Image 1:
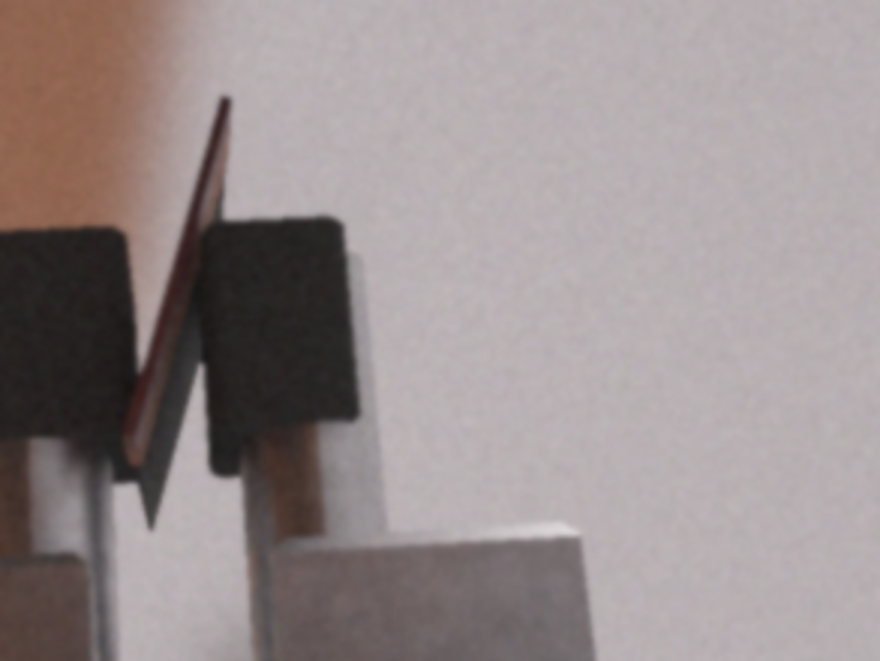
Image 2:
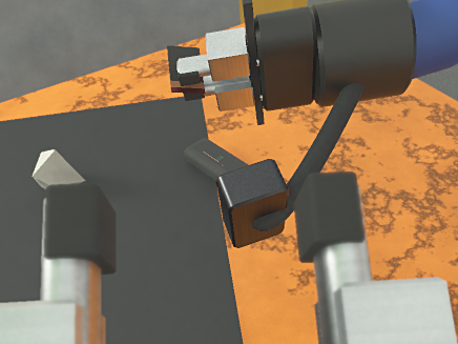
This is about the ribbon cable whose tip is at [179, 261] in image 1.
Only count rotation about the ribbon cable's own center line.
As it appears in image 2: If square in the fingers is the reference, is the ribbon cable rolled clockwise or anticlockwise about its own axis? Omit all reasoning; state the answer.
clockwise
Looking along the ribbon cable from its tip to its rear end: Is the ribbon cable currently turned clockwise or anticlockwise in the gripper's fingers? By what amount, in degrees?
clockwise, 18°
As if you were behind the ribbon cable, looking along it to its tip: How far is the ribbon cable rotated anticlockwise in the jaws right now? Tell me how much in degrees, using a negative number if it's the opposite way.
18
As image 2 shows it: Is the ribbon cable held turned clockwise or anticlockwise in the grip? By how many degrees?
clockwise, 18°
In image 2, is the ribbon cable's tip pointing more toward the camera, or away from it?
toward
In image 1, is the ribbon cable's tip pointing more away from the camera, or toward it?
toward
